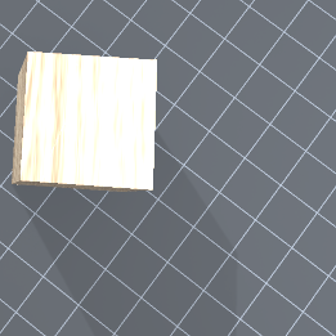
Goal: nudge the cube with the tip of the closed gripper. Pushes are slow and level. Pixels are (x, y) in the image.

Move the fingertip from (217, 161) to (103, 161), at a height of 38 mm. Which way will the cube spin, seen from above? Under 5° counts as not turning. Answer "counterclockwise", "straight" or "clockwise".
clockwise

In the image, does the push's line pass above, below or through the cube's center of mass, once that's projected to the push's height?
Below it

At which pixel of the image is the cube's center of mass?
(78, 127)

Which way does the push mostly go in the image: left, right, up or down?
left
